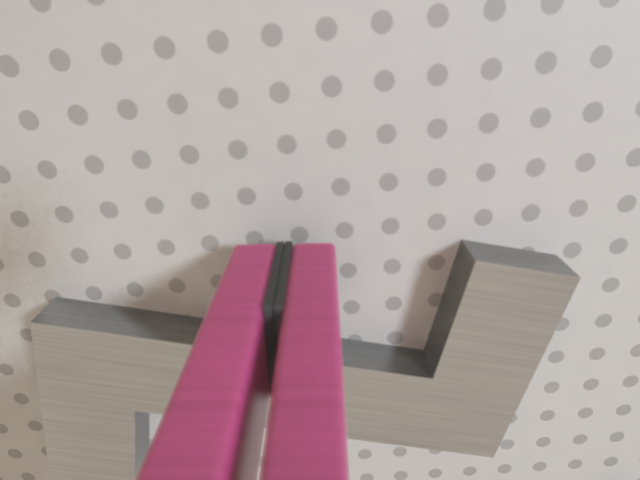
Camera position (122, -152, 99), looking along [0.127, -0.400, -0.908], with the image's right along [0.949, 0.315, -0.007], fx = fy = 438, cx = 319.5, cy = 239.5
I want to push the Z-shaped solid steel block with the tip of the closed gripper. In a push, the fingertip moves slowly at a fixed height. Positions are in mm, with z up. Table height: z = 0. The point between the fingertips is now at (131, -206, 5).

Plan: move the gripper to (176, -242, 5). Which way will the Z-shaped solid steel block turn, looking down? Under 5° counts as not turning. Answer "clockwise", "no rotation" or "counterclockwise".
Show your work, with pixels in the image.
The push goes from (287, 280) to (399, 425).
In the image, it goes mostly down.
The center of mass is at (282, 379).
The push's line passes right of the center of mass.
Pushing down, right of the center of mass, turns it clockwise.
Answer: clockwise
